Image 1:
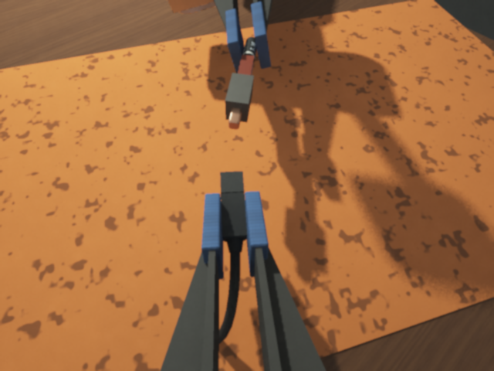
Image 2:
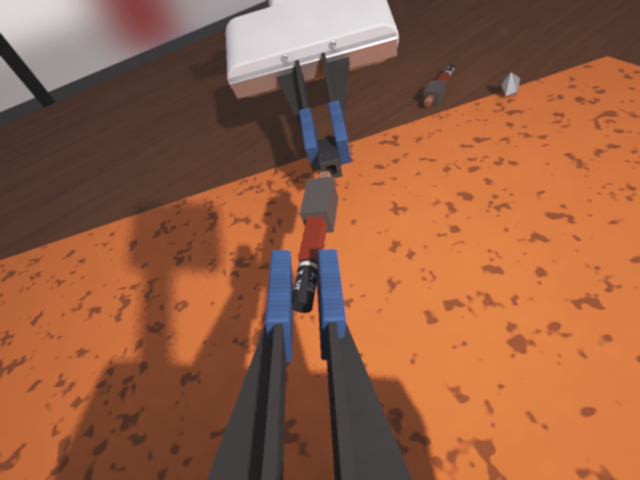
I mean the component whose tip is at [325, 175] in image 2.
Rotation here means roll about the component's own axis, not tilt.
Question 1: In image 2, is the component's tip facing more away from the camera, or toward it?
Away
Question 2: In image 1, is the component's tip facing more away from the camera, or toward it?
Toward
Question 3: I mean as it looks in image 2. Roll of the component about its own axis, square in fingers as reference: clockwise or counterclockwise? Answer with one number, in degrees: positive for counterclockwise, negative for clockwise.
16
